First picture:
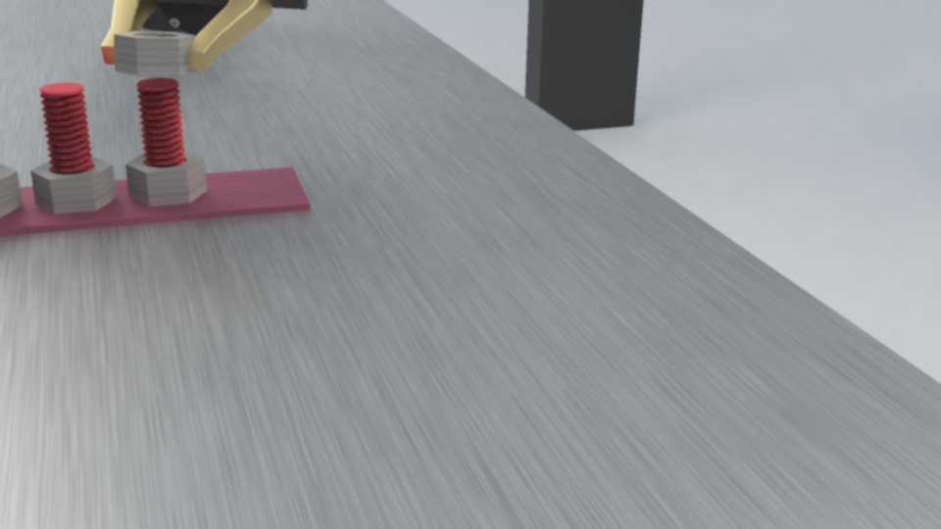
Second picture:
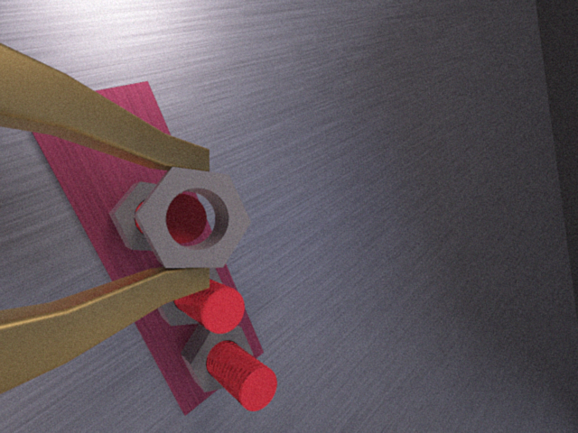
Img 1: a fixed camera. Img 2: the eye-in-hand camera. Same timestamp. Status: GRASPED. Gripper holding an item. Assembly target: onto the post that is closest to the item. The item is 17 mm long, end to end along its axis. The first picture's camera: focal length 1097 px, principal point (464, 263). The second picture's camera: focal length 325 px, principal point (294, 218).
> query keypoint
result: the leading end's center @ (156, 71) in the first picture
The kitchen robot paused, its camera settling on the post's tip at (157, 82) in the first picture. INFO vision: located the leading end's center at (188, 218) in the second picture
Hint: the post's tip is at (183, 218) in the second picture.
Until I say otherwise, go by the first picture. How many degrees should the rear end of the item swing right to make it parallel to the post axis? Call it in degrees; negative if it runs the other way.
-4
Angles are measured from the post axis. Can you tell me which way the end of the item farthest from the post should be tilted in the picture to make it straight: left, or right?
Left
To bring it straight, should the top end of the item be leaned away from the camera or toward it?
Lean it 6 degrees toward the camera.
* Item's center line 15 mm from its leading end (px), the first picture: (155, 39)
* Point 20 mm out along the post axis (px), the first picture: (153, 39)
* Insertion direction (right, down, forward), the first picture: [-0.02, 0.92, 0.40]
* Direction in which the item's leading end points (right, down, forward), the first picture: [-0.05, 0.96, 0.28]
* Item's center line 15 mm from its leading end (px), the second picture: (197, 218)
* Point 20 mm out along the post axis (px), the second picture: (202, 219)
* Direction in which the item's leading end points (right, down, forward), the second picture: [-0.49, 0.00, 0.87]
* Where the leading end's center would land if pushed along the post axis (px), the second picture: (183, 218)
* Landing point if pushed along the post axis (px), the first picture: (157, 82)
